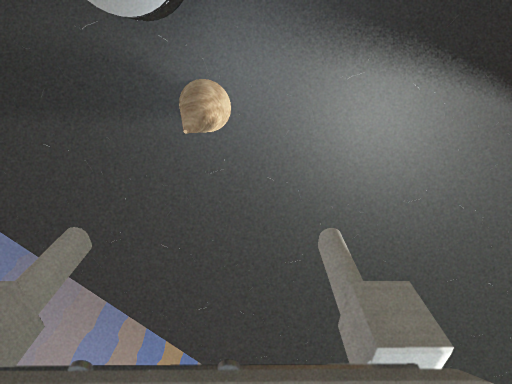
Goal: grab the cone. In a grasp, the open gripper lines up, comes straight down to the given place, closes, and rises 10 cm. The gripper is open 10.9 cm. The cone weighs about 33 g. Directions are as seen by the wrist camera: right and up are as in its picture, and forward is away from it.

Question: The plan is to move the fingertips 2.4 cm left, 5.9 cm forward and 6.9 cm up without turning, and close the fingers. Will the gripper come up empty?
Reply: No.
